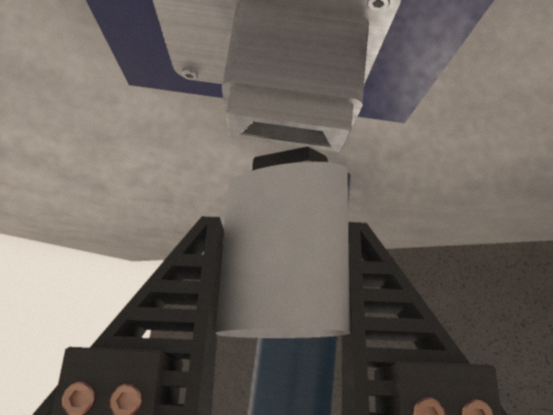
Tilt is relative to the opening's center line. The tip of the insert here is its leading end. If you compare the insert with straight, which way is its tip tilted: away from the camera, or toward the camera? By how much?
Away from the camera, 7 degrees
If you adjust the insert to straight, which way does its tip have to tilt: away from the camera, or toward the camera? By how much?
Toward the camera, 7 degrees
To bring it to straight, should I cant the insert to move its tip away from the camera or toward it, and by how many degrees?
Tip toward the camera, 7°
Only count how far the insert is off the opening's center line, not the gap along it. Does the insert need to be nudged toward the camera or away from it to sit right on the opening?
Away from it
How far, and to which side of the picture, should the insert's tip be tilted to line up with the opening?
5° to the right
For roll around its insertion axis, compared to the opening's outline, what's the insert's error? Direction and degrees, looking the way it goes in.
Counterclockwise 29°
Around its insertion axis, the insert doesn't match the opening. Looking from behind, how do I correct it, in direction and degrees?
Clockwise by 29°
